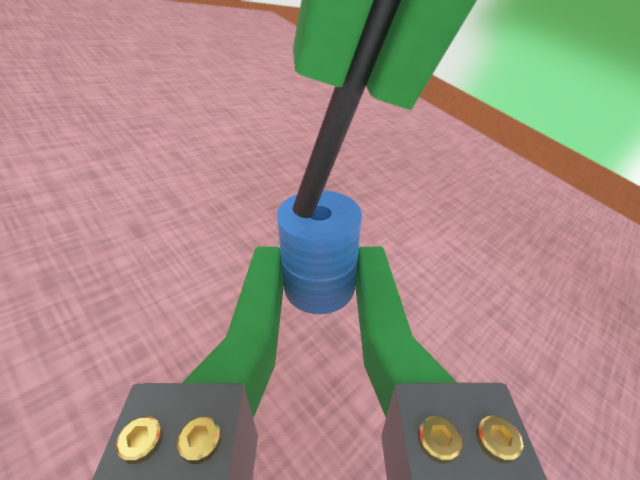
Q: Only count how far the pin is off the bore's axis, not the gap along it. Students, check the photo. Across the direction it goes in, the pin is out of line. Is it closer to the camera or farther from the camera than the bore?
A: Closer

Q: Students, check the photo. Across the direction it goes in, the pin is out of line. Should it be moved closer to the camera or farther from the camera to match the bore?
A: Farther

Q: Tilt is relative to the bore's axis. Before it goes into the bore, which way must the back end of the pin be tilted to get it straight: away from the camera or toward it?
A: The back end must be tilted 2° away from the camera.

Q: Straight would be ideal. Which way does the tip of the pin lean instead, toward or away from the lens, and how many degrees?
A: Away from the lens, 2°

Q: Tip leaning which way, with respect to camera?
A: Away from the camera.

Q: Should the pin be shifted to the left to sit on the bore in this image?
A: No

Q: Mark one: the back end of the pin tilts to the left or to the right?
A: right
